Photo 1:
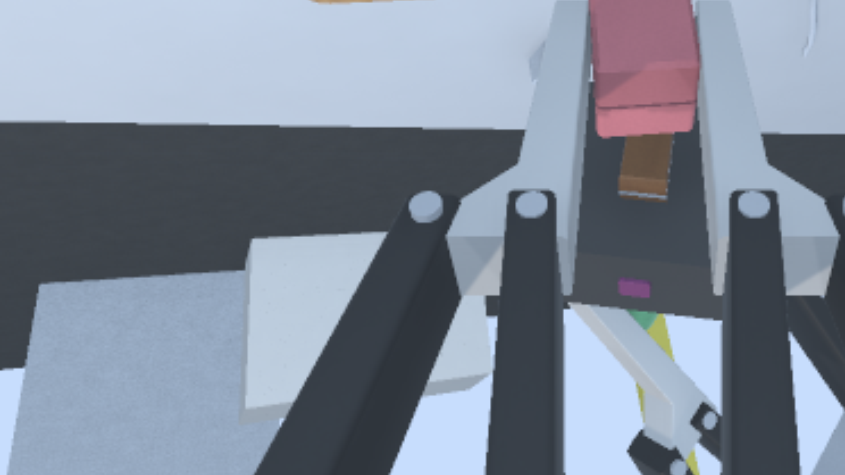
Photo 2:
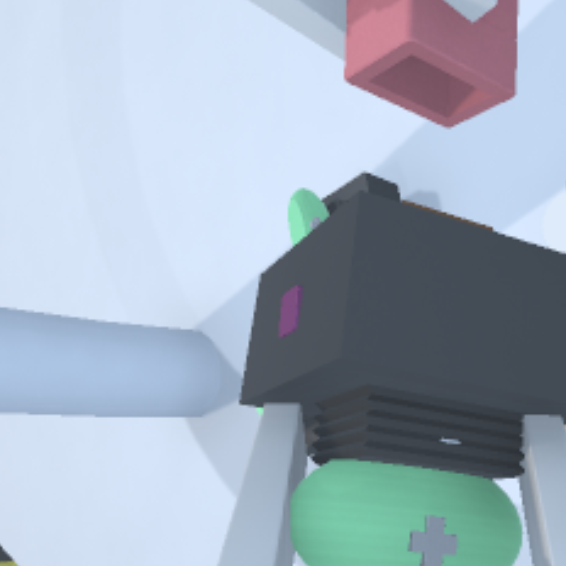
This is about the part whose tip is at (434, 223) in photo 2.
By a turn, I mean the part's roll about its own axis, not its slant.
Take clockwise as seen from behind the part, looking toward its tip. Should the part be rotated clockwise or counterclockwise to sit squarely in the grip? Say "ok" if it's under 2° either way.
counterclockwise

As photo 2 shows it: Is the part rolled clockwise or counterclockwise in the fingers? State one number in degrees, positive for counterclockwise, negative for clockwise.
-29

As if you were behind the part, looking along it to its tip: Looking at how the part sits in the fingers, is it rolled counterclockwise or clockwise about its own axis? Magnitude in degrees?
clockwise, 29°

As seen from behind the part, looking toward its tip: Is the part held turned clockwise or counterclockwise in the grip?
clockwise
